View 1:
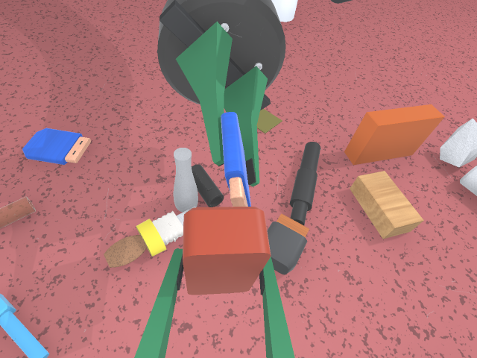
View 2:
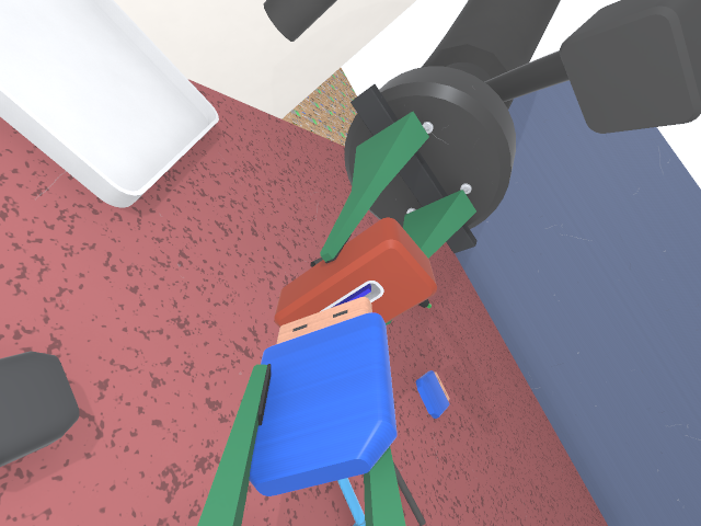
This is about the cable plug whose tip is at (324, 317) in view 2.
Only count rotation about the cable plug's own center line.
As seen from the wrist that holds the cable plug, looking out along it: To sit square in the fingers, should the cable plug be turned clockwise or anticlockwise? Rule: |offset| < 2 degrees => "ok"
clockwise

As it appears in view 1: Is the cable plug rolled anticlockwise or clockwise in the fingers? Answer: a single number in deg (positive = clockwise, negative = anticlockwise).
30.2

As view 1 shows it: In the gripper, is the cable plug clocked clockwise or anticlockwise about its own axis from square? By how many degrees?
clockwise, 30.2 degrees
